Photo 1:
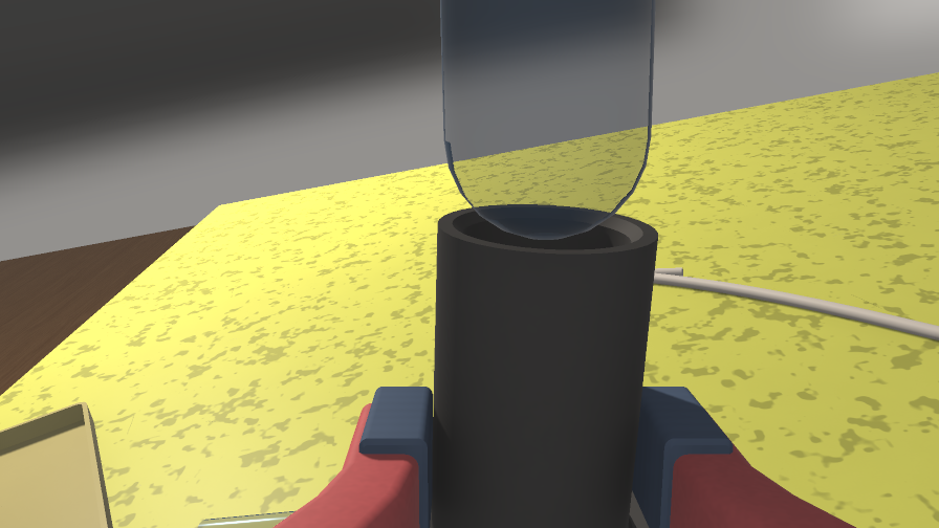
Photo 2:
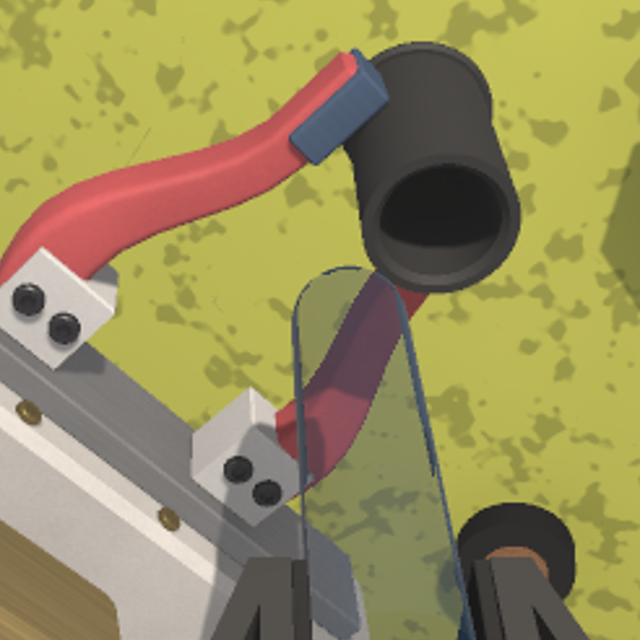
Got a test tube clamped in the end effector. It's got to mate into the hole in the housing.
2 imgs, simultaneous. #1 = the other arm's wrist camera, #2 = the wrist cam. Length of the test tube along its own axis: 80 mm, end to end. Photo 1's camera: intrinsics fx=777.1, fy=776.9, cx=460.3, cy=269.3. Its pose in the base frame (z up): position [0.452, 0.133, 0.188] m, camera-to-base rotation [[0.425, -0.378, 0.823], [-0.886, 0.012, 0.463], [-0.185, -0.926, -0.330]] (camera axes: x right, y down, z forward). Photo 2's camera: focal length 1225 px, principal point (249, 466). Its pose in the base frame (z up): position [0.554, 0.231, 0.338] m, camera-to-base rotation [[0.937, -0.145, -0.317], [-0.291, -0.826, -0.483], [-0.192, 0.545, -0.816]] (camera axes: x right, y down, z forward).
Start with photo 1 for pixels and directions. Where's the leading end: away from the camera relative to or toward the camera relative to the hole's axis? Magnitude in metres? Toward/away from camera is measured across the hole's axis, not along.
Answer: 0.018 m toward
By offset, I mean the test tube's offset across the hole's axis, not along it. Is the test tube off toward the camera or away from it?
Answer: toward
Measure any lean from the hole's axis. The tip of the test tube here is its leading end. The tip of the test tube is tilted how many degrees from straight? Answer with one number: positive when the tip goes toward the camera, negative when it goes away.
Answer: +2°
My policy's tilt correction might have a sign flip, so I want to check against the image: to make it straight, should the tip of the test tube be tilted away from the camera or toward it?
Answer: The tip should be tilted away from the camera.
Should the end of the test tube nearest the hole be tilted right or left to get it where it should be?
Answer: left
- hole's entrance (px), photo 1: (546, 225)
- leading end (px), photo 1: (546, 236)
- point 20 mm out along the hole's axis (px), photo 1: (558, 35)
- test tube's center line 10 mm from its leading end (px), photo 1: (546, 119)
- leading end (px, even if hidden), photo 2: (345, 297)
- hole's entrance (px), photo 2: (441, 226)
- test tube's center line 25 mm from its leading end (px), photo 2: (357, 383)
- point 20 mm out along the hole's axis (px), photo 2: (458, 298)
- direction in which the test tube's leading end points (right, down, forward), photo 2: [0.00, -0.59, 0.81]
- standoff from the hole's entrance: 0.003 m
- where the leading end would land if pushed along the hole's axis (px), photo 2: (344, 286)
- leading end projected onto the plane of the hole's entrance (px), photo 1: (543, 269)
